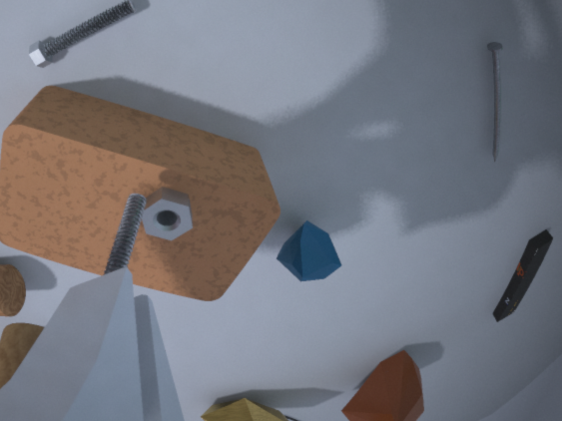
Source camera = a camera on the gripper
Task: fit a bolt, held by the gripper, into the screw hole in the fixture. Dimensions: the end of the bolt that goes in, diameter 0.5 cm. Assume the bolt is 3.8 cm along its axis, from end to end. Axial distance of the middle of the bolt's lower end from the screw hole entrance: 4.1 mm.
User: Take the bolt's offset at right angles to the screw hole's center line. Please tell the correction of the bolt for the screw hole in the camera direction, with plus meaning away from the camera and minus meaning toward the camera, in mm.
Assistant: +10.3 mm
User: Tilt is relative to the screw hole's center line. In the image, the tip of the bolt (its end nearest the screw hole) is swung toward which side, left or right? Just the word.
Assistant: right
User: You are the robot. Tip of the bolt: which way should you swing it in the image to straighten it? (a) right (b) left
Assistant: b
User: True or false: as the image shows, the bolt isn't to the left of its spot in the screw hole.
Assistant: False
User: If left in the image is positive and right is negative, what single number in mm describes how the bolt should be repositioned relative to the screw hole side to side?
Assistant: -8.4 mm
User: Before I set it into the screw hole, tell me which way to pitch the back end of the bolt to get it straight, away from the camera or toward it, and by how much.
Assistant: Toward the camera by 17.8°
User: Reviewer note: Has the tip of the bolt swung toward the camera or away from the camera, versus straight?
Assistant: The tip has swung 17.8° toward the camera.
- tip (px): [137, 198]
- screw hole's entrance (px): [166, 220]
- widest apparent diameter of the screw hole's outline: 21 px
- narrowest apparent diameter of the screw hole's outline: 16 px
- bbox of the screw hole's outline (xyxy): [156, 212, 177, 228]
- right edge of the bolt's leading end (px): [146, 200]
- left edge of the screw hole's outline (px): [156, 219]
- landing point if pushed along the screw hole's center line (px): [138, 189]
